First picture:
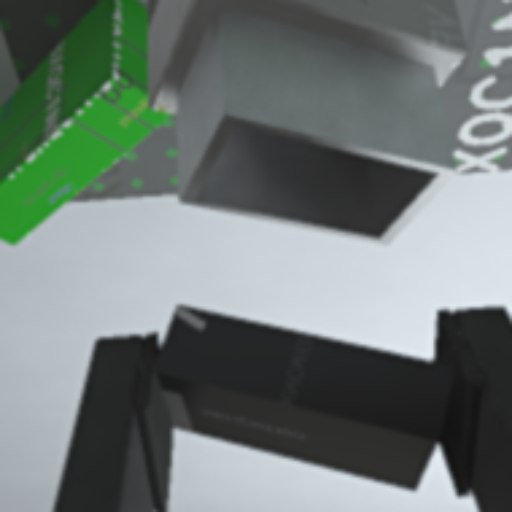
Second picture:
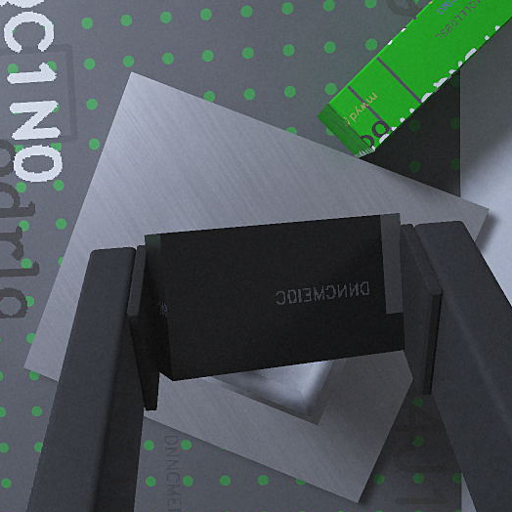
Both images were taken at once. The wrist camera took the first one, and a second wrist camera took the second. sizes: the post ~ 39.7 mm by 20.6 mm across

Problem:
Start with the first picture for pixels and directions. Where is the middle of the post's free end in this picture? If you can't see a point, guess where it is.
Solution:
[315, 187]

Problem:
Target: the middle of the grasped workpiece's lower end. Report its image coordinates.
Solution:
[309, 366]

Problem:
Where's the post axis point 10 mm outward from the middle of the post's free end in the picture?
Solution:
[321, 237]

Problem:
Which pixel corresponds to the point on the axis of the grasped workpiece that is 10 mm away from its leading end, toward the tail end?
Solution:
[293, 420]

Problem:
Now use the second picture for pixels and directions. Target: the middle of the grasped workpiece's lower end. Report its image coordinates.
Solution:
[263, 290]

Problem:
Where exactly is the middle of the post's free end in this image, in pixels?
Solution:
[251, 350]

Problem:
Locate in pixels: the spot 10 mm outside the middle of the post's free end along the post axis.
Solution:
[252, 359]

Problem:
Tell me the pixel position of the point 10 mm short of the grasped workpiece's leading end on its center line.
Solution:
[284, 293]

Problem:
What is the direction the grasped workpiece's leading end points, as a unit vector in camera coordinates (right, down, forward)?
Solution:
[-0.24, -0.05, 0.97]

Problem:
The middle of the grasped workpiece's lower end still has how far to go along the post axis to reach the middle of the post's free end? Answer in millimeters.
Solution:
24.2 mm

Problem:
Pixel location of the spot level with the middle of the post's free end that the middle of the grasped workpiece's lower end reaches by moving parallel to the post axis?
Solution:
[259, 277]

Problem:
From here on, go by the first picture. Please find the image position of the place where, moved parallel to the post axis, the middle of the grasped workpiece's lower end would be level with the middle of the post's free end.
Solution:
[297, 247]

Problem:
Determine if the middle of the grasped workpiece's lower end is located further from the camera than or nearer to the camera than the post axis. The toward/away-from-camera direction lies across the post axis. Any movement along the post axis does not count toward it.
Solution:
Further

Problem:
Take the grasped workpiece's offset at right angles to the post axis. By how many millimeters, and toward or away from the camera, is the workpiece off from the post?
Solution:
15.7 mm away from the camera.

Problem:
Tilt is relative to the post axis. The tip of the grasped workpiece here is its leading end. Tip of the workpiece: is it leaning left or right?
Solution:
Right.

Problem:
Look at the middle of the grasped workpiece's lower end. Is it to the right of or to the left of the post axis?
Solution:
Left

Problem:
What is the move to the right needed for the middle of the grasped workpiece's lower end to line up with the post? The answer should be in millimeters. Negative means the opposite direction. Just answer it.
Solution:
+4.1

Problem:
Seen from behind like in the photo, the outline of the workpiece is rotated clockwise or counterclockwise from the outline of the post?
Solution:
counterclockwise

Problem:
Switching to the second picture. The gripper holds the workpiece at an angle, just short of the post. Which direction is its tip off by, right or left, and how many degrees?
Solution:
Left, 19.4 degrees

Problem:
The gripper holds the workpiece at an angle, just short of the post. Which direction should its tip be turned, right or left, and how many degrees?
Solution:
Right, 19.4 degrees

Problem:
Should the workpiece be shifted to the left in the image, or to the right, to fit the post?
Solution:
It should be shifted to the left.

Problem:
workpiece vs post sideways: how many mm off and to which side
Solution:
1.5 mm, right
